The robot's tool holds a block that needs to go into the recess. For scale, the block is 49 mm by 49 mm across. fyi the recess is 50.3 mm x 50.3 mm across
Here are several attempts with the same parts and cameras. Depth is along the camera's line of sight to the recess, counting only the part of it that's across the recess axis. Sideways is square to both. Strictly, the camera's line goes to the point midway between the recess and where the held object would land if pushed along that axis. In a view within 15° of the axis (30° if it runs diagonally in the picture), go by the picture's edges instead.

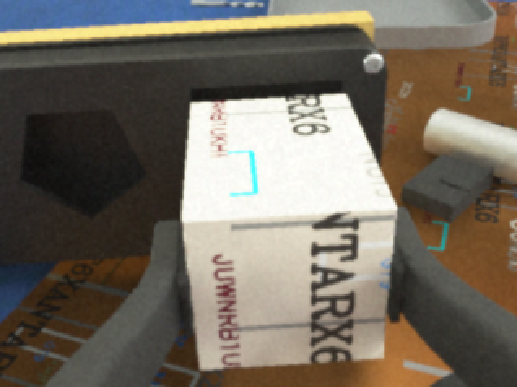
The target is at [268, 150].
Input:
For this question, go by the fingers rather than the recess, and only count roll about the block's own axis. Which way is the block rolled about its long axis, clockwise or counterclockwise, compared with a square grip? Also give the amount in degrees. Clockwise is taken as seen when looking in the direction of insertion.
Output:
0°

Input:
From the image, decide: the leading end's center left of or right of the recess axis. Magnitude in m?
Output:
0.0000 m

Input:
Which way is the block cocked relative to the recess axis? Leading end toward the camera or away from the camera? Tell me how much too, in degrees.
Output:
0°

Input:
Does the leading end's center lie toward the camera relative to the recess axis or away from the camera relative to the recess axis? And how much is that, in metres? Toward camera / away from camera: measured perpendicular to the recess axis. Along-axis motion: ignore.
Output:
0.0000 m

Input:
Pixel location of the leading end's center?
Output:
[270, 164]

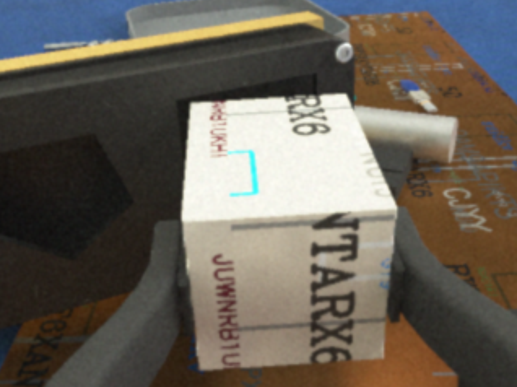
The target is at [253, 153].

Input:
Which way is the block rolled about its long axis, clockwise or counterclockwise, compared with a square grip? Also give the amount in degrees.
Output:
0°

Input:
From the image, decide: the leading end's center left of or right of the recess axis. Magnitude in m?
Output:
right, 0.0016 m

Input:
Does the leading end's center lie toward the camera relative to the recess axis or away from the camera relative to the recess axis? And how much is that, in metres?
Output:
away, 0.0018 m

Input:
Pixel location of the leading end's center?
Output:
[270, 164]

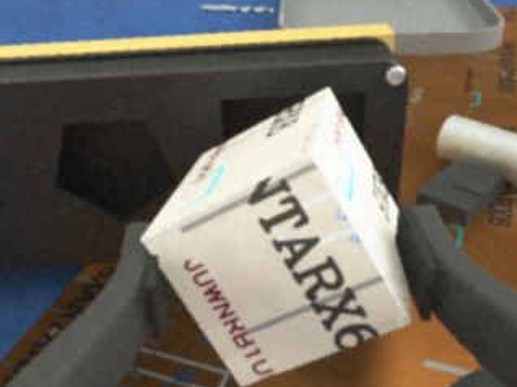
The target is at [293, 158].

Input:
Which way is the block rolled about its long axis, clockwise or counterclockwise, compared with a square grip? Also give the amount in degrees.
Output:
counterclockwise, 28°

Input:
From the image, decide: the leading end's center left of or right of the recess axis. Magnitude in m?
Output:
right, 0.0003 m

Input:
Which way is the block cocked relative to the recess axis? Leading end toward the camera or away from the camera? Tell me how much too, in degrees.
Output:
away, 12°

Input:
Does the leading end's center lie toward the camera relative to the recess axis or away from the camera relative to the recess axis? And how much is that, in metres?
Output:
toward, 0.0005 m

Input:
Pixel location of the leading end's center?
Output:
[299, 182]

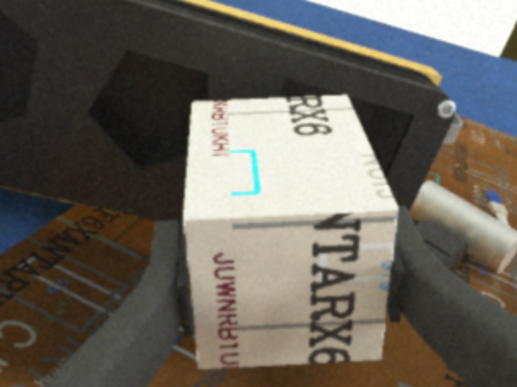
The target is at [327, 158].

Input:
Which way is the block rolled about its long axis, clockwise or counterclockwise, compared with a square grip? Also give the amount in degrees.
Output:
clockwise, 1°

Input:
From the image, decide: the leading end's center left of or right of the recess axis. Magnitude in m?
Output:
left, 0.0197 m

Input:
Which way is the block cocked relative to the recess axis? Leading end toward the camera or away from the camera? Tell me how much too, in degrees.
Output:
toward, 4°

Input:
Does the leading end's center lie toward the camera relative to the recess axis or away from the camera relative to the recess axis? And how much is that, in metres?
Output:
toward, 0.0151 m

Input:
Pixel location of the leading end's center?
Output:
[270, 164]

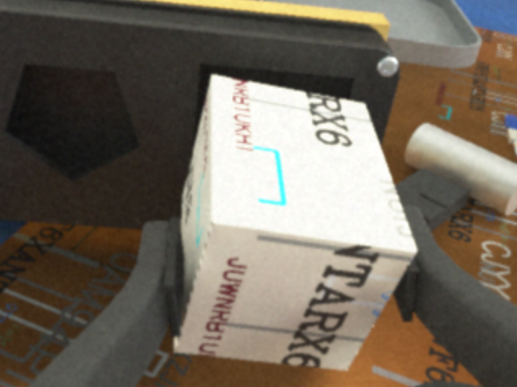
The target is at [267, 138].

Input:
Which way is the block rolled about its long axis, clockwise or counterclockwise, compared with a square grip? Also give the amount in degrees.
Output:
clockwise, 16°

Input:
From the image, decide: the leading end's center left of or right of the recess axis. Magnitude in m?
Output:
0.0000 m

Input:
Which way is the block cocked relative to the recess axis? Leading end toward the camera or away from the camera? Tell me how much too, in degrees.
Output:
toward, 7°

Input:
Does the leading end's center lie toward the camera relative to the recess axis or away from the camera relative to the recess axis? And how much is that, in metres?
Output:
0.0000 m

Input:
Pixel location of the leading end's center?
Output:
[269, 151]

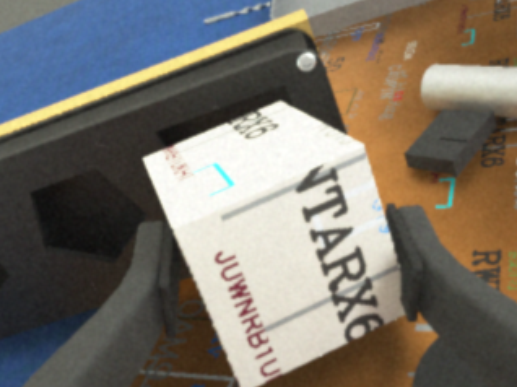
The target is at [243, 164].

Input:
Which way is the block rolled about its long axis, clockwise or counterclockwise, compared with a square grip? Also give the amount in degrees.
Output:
counterclockwise, 16°

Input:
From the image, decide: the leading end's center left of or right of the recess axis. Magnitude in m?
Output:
left, 0.0030 m

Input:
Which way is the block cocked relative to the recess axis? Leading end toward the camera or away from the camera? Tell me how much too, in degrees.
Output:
away, 14°

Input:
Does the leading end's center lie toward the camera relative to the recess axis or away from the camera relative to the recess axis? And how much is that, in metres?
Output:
toward, 0.0032 m

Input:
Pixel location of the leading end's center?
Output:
[237, 194]

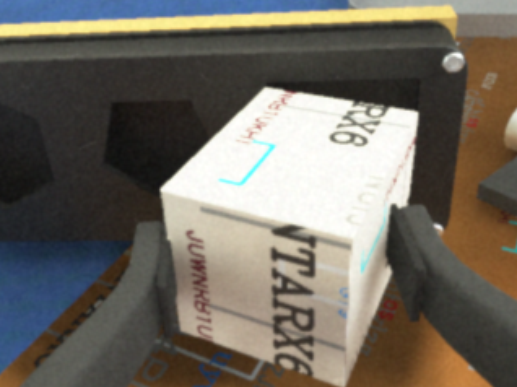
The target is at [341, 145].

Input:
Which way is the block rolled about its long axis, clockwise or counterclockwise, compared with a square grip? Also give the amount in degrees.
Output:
0°

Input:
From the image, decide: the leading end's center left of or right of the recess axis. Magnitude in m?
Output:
left, 0.0026 m

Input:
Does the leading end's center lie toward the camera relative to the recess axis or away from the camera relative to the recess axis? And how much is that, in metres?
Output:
toward, 0.0018 m

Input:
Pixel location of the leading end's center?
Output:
[335, 166]

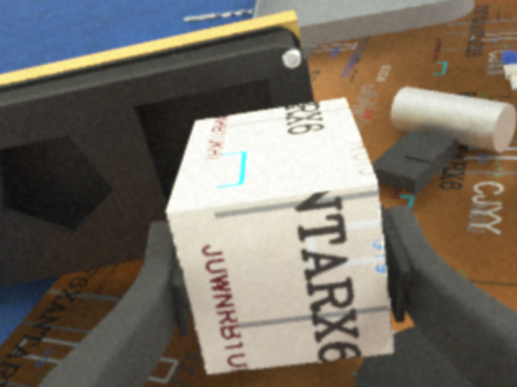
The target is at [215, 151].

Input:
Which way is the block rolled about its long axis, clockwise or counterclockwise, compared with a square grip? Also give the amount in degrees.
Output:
counterclockwise, 7°

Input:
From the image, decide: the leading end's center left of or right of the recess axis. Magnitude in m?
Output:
right, 0.0226 m

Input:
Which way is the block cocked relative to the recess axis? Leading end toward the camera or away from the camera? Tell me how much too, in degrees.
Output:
away, 6°

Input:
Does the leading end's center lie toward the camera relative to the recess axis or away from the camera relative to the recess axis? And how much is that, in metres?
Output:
toward, 0.0033 m

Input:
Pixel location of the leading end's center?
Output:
[280, 177]
